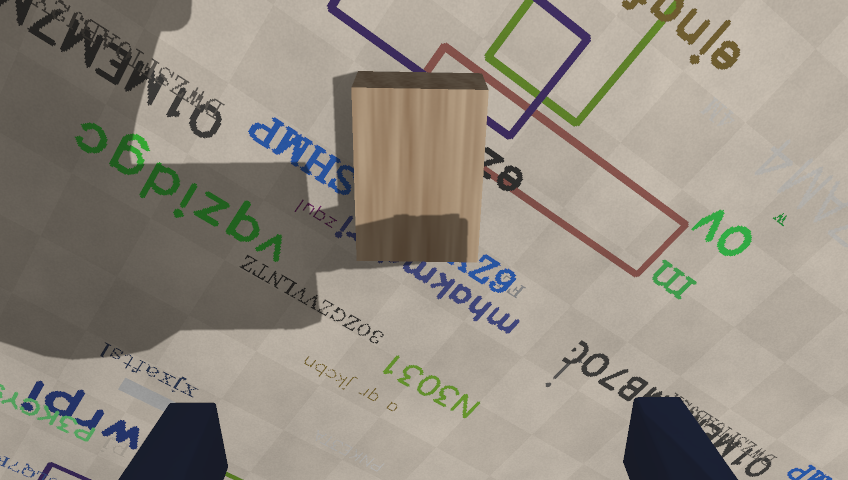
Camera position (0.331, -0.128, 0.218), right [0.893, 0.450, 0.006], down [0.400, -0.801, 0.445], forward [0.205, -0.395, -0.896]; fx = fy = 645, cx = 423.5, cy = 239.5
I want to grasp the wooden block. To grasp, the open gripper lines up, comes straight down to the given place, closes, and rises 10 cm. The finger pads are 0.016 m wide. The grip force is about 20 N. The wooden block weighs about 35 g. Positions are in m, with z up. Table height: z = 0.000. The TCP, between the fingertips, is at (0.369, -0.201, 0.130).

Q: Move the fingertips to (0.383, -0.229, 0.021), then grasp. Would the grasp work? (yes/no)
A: no

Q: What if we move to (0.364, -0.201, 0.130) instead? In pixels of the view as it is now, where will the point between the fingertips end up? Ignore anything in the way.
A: (398, 423)

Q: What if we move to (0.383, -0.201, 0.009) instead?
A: (456, 202)

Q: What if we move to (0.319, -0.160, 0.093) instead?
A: (287, 55)

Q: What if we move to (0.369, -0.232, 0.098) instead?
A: (367, 427)

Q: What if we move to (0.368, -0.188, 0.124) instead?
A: (448, 357)
